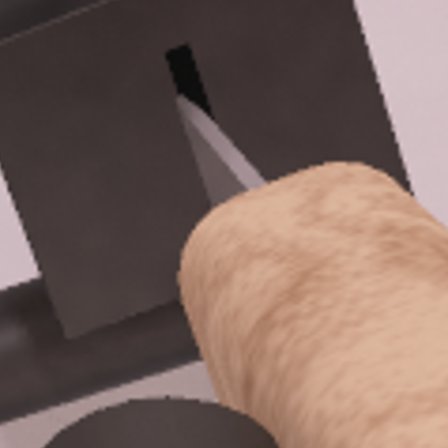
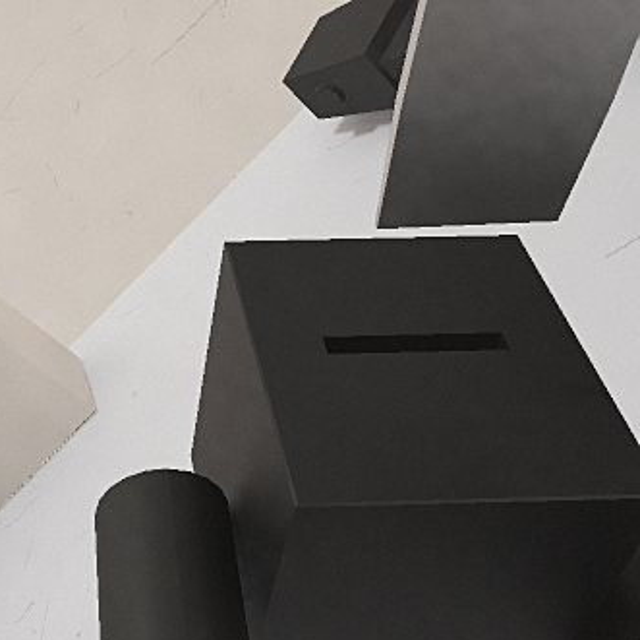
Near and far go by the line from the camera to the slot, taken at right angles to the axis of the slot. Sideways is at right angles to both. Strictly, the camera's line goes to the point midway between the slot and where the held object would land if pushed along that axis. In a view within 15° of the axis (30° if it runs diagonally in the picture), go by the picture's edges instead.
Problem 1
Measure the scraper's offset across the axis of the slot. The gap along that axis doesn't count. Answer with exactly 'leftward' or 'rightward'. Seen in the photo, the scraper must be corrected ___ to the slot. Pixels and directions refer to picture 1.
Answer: rightward
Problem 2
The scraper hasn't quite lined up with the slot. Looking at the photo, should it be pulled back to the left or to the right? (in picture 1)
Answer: It should be pulled back to the right.
